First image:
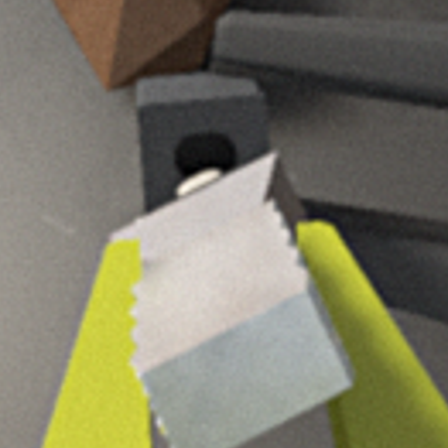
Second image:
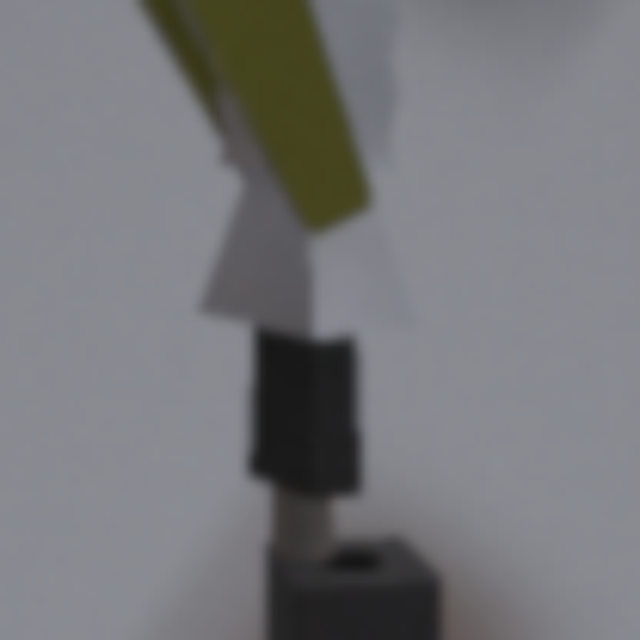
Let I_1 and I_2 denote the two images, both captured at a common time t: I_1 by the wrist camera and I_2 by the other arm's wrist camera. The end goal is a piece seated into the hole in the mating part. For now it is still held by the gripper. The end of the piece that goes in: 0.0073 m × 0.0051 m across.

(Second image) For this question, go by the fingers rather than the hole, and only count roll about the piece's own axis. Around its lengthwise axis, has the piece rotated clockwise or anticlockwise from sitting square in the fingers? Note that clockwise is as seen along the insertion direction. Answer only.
anticlockwise
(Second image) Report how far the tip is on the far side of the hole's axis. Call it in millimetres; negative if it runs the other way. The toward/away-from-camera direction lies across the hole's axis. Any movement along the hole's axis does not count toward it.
-0.4
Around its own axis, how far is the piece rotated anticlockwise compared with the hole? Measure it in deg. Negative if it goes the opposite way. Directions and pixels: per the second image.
21
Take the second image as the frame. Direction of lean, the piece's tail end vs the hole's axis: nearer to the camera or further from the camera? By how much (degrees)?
0°
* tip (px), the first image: x=204, y=195
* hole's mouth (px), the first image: x=205, y=156
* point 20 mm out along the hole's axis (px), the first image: x=214, y=191
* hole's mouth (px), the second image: x=350, y=560
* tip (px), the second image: x=303, y=550
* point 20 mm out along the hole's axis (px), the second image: x=353, y=354
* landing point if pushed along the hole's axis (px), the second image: x=303, y=561
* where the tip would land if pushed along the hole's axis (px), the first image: x=204, y=193
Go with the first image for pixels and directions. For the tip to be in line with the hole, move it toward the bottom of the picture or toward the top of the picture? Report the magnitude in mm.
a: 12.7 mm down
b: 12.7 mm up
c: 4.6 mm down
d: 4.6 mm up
d
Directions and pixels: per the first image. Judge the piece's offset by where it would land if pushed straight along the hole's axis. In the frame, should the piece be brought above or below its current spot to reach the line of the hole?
Above
